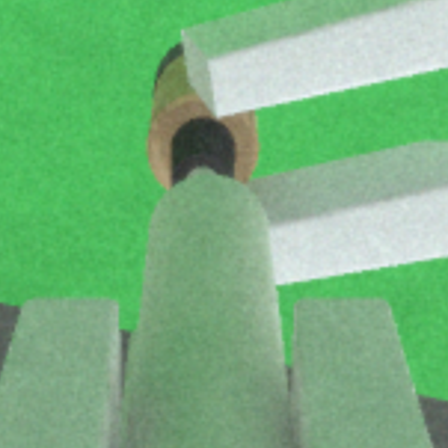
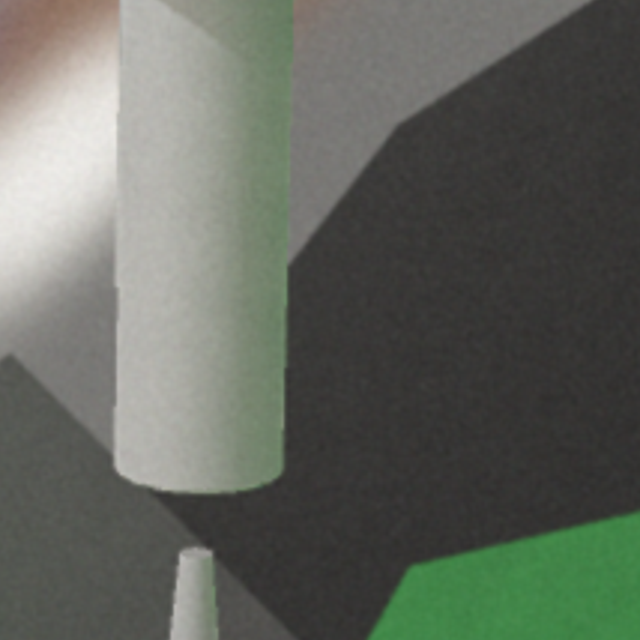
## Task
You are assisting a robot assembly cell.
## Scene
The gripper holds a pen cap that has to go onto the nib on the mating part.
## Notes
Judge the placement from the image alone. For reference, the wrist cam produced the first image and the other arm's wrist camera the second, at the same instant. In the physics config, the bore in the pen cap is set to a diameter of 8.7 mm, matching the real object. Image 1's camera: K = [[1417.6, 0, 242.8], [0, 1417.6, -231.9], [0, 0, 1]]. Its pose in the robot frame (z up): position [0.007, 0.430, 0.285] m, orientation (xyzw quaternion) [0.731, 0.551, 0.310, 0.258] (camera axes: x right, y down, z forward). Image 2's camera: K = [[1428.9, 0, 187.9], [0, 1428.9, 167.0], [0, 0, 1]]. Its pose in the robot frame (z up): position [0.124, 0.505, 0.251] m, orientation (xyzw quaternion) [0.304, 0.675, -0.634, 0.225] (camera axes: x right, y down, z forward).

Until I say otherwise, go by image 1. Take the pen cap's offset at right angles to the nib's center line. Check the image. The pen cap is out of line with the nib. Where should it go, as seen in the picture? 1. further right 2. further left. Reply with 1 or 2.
2

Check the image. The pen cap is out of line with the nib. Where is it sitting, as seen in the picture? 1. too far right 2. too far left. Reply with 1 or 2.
1

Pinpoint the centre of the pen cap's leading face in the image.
[209, 232]

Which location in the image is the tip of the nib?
[201, 211]

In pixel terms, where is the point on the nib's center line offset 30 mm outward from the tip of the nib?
[199, 352]

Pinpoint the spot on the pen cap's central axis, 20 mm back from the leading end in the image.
[209, 327]

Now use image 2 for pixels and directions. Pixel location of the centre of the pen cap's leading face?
[198, 470]

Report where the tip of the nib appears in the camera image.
[196, 553]

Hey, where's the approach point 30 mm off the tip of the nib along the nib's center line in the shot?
[206, 104]

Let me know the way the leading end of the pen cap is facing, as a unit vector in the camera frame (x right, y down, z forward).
[-0.02, 1.00, 0.06]

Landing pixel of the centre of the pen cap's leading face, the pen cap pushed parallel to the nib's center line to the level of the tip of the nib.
[196, 556]

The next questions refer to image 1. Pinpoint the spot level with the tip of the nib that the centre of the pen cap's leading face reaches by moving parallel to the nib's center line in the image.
[209, 210]
